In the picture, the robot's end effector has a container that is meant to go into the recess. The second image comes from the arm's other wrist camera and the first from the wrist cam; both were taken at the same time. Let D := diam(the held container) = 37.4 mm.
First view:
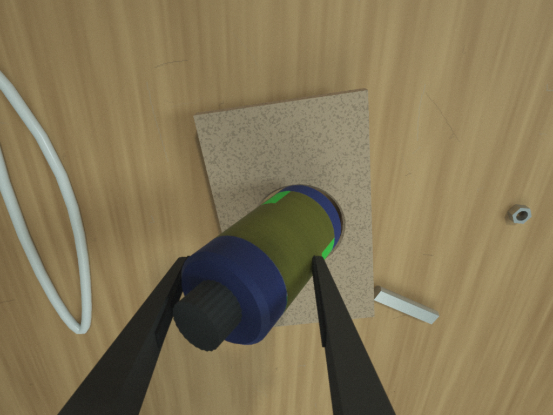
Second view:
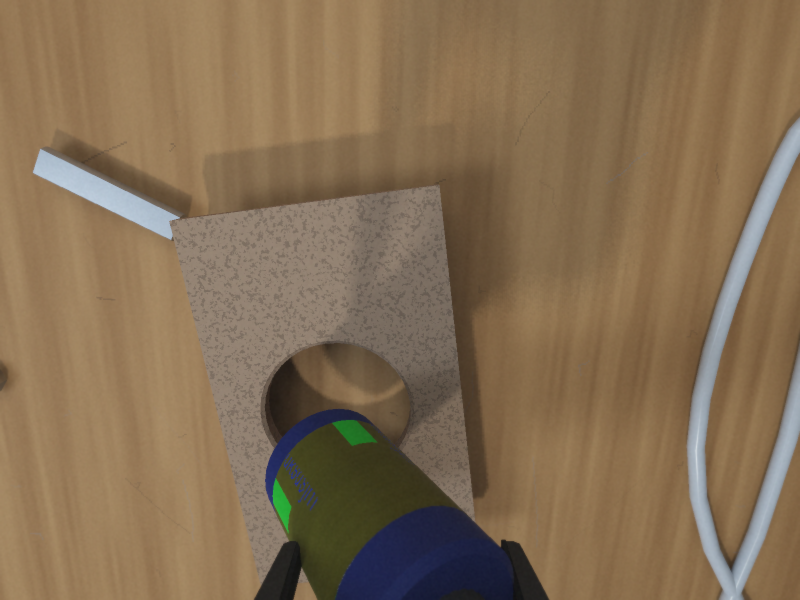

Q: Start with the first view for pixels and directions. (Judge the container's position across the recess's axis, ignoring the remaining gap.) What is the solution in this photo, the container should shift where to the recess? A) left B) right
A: A
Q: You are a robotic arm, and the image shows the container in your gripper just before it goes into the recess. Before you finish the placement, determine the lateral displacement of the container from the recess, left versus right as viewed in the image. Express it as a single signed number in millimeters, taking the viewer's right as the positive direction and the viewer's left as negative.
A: +4.2 mm
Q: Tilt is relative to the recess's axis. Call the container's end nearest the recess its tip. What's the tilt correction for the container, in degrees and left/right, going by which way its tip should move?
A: 29° left
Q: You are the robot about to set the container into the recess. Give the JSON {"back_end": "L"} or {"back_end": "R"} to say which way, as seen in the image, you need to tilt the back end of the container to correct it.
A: {"back_end": "R"}
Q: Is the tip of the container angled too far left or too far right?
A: Too far right
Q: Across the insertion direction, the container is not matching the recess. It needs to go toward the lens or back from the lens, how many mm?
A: Back from the lens, 10.4 mm.
